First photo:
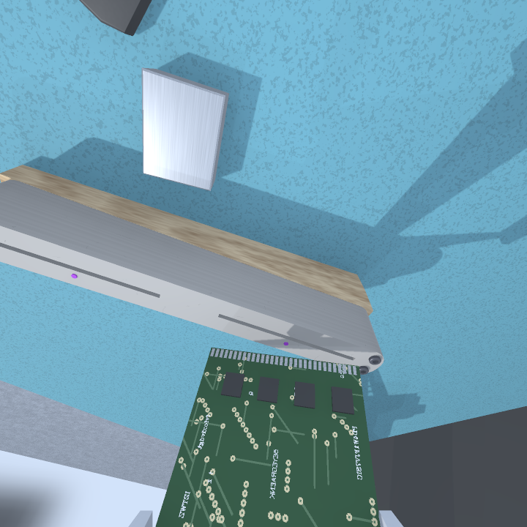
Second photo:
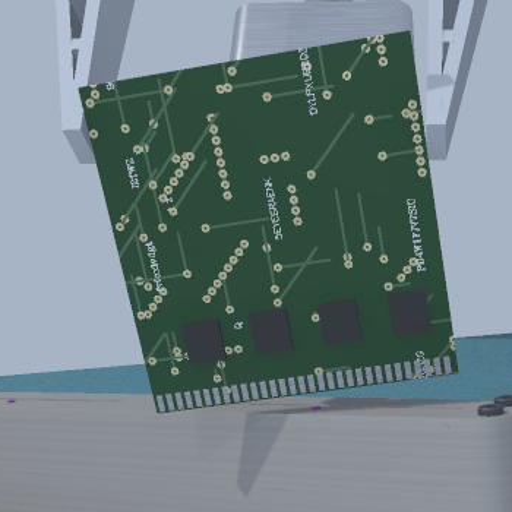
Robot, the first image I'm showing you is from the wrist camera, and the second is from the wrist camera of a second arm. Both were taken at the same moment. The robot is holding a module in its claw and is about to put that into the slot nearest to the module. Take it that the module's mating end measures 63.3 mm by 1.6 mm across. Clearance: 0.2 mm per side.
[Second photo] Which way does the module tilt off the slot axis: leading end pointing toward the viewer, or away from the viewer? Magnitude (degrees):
away, 9 degrees

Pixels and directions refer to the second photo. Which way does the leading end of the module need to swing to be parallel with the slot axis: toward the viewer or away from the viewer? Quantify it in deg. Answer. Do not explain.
toward, 9 degrees

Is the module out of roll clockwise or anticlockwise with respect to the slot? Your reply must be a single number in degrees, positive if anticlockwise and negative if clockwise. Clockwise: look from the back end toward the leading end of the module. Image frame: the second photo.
22

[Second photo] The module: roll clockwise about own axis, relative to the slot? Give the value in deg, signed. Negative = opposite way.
-22

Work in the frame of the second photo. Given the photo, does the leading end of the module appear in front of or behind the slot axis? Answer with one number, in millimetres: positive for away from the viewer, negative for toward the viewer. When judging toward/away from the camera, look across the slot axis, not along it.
-6.8

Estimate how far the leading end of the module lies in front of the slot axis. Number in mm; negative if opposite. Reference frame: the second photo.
6.8

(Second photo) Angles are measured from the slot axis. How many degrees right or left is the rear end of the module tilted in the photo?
5° left.
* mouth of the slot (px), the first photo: (289, 338)
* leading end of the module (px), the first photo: (282, 356)
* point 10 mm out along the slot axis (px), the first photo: (290, 359)
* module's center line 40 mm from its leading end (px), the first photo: (271, 479)
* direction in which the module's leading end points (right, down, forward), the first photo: [0.14, -0.69, 0.71]
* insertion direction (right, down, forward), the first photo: [0.07, -0.57, 0.82]
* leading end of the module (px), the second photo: (305, 393)
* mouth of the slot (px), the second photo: (325, 405)
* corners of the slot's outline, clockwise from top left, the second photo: (203, 403), (208, 402), (462, 407), (458, 409)
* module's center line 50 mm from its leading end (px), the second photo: (258, 148)
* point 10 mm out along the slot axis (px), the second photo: (321, 359)
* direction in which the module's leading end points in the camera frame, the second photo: [0.16, 0.93, 0.33]
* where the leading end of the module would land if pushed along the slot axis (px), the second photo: (307, 413)
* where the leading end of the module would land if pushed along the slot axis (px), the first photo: (282, 348)
